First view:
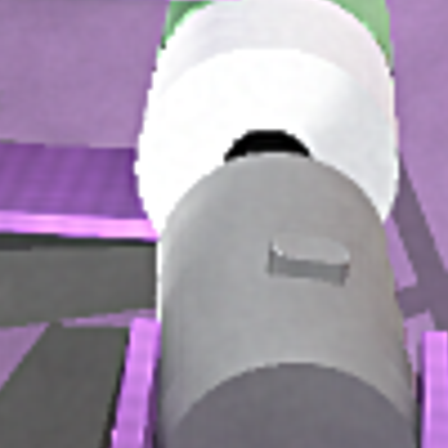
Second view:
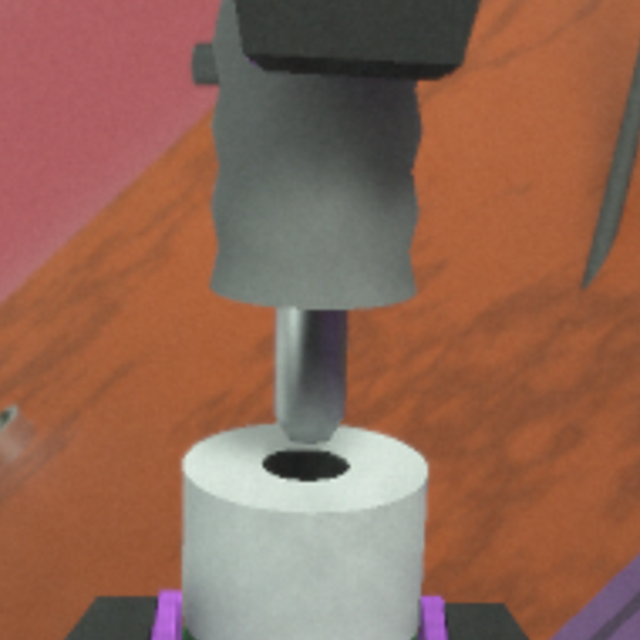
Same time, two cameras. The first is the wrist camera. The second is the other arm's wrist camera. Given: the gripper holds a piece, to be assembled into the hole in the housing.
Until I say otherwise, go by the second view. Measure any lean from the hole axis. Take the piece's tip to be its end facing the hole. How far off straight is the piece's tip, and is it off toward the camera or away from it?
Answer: 3.9°, toward the camera
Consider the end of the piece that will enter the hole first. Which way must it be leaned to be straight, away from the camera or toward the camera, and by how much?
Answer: Away from the camera, 3.9°
